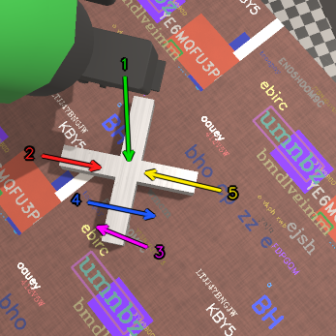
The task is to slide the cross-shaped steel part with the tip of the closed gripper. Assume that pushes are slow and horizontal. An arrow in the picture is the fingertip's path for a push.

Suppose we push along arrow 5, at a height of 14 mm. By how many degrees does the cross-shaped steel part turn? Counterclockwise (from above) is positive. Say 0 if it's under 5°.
0
